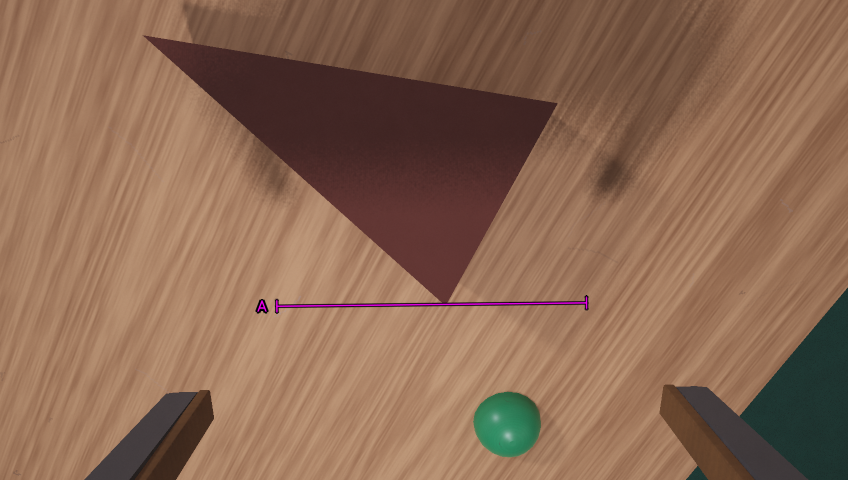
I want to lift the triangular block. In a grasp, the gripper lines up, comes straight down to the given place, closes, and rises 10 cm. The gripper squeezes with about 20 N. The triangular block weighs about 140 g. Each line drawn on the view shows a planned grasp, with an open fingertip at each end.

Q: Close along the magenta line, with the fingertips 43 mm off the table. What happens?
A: The fingers miss it, and close on air.
